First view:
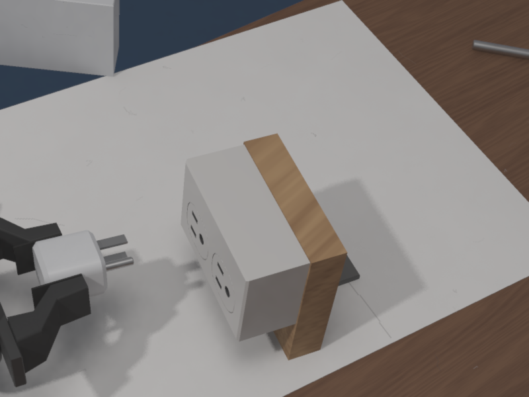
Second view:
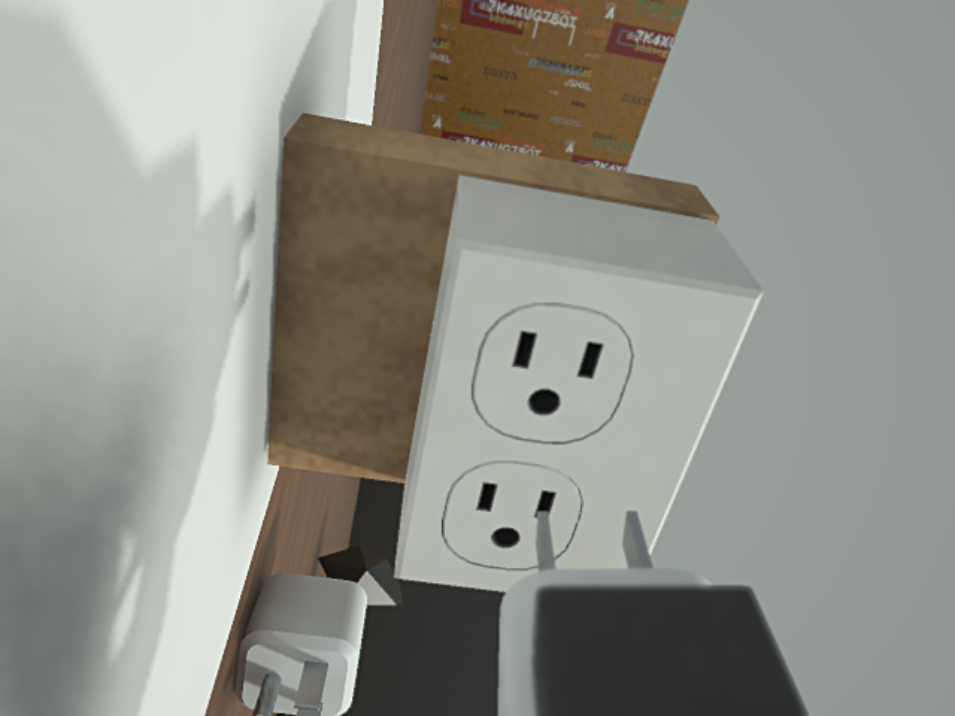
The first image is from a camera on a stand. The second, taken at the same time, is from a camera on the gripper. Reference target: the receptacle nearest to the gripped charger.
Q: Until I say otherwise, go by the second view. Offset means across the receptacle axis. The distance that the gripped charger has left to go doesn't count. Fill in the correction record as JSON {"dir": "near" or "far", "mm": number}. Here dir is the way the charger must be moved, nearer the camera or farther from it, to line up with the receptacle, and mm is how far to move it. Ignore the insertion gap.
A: {"dir": "near", "mm": 4.3}
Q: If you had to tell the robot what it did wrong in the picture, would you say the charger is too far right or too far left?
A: I'd say it's too far right.
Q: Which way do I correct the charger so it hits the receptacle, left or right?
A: left
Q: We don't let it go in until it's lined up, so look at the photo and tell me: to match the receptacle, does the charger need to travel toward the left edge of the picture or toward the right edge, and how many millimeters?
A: Toward the left edge, 0.6 mm
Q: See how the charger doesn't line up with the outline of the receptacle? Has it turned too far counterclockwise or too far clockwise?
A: counterclockwise
